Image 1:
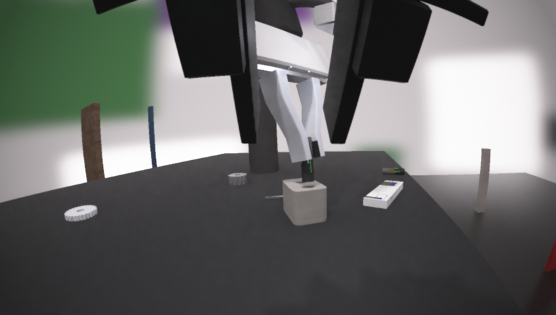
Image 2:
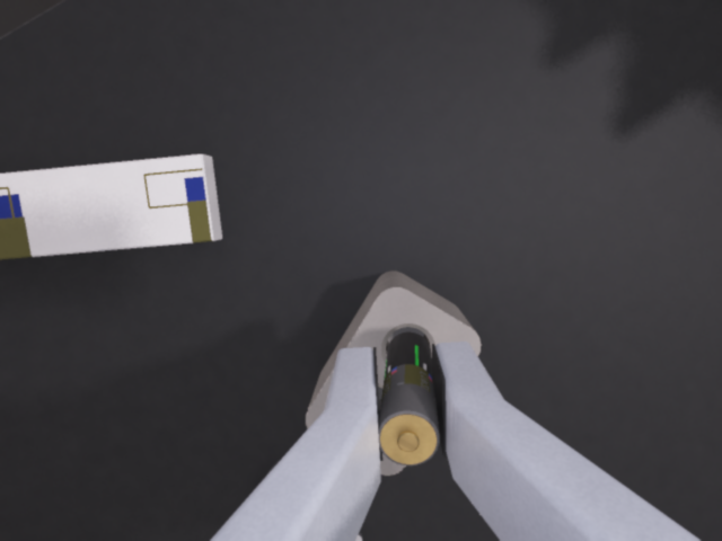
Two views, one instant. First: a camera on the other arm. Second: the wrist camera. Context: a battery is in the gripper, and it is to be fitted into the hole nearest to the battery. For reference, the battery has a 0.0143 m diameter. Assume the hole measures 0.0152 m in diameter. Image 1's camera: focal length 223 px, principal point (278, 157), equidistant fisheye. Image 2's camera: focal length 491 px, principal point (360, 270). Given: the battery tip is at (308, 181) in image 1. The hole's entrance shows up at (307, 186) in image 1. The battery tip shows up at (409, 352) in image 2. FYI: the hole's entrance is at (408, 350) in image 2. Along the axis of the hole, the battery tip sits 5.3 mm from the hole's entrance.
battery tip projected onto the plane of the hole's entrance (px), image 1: (308, 186)

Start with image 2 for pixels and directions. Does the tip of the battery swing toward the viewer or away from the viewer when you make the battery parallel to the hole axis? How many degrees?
away, 5°

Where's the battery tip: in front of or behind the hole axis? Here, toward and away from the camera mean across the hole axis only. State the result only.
in front

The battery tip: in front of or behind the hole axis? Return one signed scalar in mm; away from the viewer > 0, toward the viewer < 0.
-1.0
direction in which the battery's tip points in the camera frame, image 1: [0.08, 1.00, -0.01]
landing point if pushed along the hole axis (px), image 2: (408, 347)

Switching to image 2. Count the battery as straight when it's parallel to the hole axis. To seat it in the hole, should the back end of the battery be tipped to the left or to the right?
right
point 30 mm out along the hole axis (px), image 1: (307, 159)
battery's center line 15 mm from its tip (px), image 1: (307, 168)
